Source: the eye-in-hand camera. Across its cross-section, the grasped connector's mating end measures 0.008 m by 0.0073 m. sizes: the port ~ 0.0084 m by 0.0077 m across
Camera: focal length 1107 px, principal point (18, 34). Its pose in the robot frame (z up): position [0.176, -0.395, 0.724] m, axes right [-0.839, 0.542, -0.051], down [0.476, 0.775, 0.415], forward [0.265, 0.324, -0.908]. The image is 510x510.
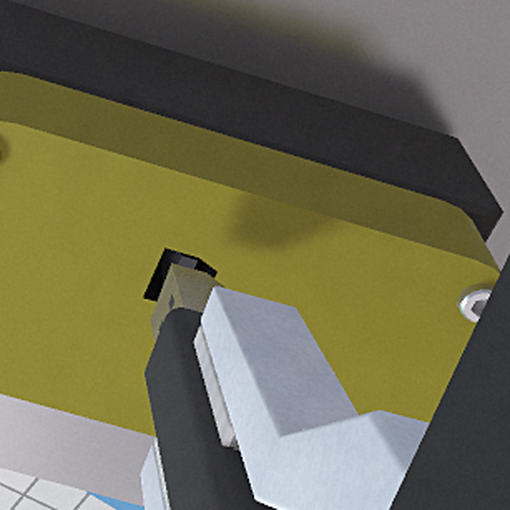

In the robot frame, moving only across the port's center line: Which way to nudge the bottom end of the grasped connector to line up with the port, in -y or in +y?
+y
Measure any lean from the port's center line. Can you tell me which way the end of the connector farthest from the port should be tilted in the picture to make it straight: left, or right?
Left
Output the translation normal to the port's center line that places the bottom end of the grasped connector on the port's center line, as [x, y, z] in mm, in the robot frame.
[2.4, 3.9, 0.0]
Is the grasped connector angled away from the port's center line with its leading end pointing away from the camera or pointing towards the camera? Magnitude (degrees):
Away, 8 degrees
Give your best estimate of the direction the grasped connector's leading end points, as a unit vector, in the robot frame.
[0.12, 0.09, -0.99]
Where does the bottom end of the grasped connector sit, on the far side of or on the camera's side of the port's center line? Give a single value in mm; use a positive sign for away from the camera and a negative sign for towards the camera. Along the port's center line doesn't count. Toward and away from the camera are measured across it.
-4.5
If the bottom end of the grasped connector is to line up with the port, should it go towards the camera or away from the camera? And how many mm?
Away, 4.5 mm
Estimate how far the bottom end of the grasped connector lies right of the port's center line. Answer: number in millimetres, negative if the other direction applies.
0.6
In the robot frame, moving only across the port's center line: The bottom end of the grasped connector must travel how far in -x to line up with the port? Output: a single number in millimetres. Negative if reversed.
-2.4
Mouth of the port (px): (181, 281)
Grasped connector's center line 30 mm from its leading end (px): (236, 460)
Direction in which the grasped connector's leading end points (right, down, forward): [0.00, -0.28, 0.96]
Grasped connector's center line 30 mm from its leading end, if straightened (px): (217, 496)
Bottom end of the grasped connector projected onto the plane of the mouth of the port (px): (182, 252)
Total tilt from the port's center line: 9 degrees
